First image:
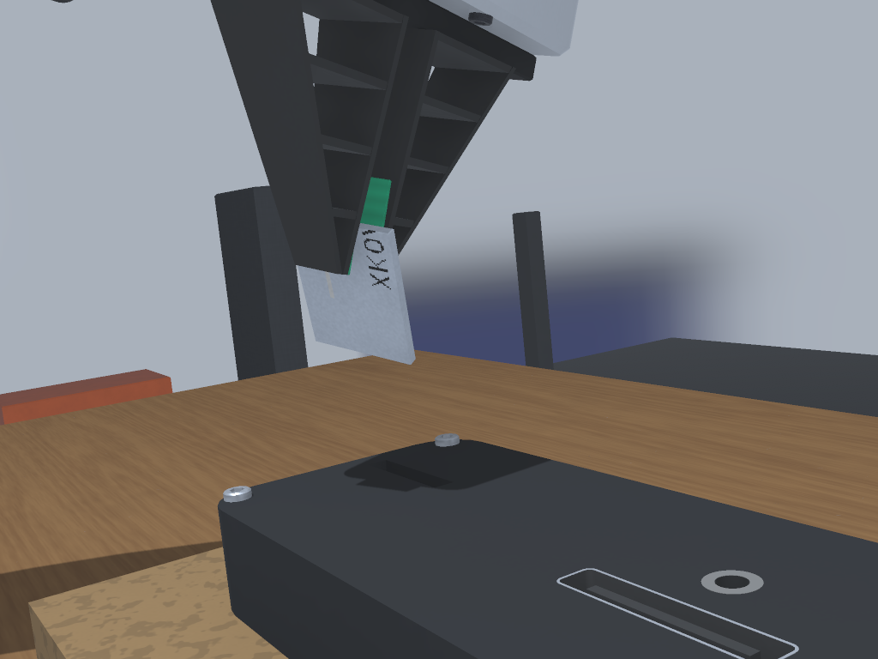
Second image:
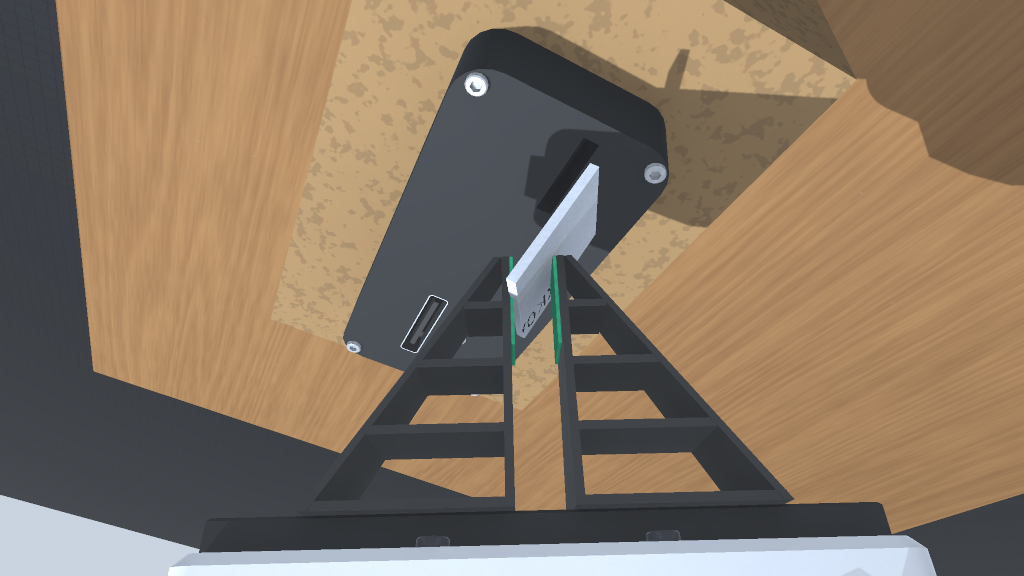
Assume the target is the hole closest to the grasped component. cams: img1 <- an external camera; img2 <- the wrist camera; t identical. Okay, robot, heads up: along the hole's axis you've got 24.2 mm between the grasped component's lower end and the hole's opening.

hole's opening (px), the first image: [408, 472]
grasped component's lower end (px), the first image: [364, 350]
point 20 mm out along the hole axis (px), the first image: [398, 376]
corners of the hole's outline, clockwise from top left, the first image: [367, 464], [385, 459], [453, 482], [434, 487]
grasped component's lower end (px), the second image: [593, 200]
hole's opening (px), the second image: [565, 178]
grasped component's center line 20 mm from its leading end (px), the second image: [546, 267]
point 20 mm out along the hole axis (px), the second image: [560, 228]
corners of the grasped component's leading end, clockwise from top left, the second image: [590, 162], [599, 166], [595, 233], [588, 229]
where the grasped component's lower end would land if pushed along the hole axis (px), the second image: [597, 138]
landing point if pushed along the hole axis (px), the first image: [377, 460]
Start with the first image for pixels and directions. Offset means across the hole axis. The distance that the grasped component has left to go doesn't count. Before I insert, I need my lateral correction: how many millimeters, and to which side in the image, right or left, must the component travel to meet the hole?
6.3 mm, right
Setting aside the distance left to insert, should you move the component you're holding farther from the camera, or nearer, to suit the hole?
Nearer
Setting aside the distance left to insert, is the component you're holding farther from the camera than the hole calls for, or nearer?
Farther
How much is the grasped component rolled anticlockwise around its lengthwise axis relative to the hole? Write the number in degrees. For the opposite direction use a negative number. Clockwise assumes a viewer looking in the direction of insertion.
25
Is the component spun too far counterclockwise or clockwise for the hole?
Counterclockwise
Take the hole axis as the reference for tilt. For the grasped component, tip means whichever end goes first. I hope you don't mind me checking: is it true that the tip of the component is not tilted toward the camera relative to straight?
Yes
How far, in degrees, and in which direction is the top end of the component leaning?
4° to the left
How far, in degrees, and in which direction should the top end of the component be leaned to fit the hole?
4° to the right
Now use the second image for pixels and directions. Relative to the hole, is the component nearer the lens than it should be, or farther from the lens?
Nearer
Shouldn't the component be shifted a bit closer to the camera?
No
